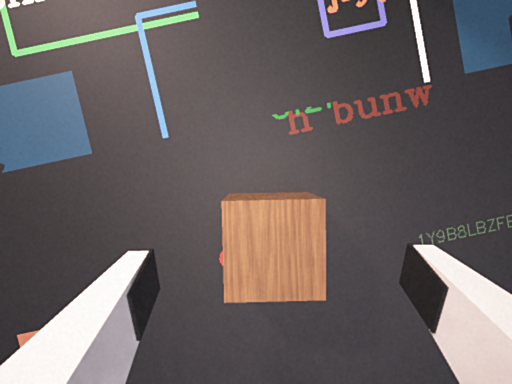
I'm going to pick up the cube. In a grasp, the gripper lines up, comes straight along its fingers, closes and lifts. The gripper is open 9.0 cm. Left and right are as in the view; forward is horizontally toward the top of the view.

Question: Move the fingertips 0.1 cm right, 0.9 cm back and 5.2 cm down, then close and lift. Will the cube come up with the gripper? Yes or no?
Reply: Yes

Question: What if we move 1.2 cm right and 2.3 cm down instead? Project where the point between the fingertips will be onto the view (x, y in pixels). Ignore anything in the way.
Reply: [302, 250]

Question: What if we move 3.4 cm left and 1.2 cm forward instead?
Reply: [188, 232]

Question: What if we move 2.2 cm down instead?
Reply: [275, 250]

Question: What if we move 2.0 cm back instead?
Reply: [280, 318]

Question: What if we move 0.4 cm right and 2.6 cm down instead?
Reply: [283, 248]

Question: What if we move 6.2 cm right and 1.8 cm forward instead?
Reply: [448, 217]
